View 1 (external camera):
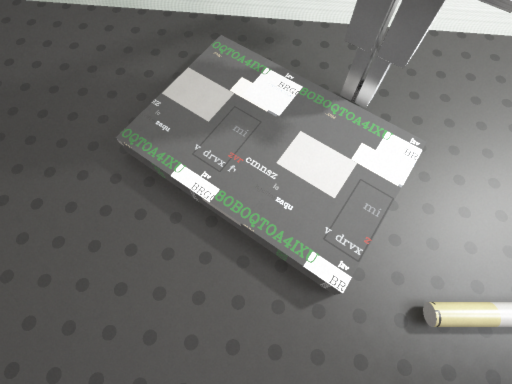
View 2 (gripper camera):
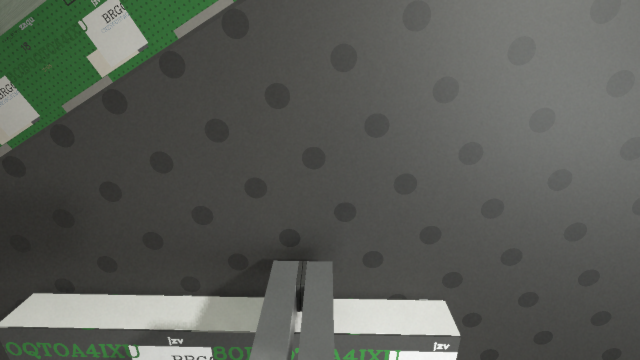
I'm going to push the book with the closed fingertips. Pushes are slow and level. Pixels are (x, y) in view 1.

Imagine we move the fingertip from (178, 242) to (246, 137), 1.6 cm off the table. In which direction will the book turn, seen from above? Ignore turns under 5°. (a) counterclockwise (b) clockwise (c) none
b
